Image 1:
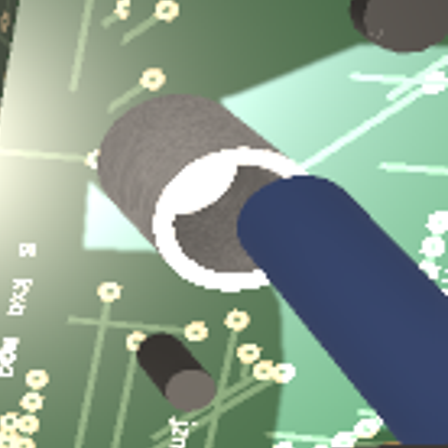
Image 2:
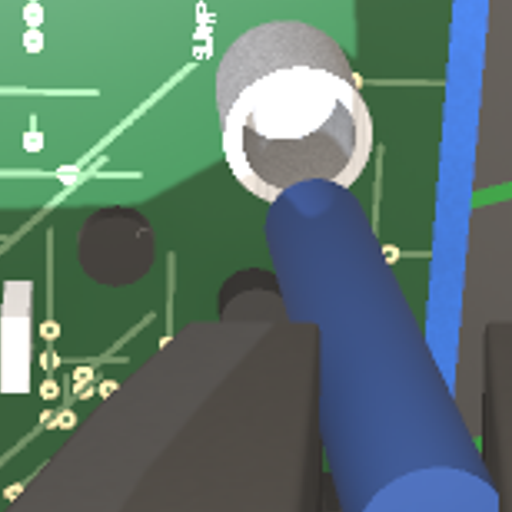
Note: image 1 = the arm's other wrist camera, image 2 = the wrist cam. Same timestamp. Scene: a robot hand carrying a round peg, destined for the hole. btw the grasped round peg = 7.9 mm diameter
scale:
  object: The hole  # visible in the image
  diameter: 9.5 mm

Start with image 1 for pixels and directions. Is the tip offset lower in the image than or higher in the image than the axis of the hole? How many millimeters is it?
higher, 3.8 mm
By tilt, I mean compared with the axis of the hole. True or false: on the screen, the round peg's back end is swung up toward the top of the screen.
False
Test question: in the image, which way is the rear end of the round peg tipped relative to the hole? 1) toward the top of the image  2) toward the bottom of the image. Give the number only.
2
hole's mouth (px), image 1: (237, 220)
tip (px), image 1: (295, 222)
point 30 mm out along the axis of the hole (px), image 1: (430, 399)
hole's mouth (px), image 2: (299, 138)
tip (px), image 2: (315, 227)
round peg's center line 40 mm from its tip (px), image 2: (392, 433)
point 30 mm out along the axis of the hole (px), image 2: (343, 290)
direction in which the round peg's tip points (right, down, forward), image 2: [-0.19, -0.24, 0.95]
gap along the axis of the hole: 9.9 mm
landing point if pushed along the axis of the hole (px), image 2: (302, 180)
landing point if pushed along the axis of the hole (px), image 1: (240, 175)
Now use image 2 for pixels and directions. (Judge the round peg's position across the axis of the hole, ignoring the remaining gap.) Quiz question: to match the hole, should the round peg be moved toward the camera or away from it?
Toward it
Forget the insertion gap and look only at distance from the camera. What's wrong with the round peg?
Too far from the camera.
